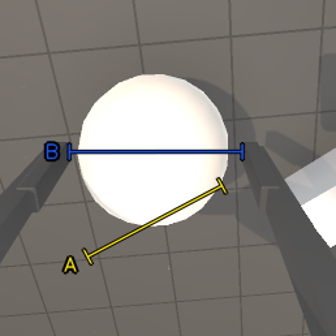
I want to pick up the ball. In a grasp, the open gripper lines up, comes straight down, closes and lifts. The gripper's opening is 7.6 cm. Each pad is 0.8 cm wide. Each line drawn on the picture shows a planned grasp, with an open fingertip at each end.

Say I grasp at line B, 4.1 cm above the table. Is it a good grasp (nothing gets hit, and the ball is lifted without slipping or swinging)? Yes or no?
Yes
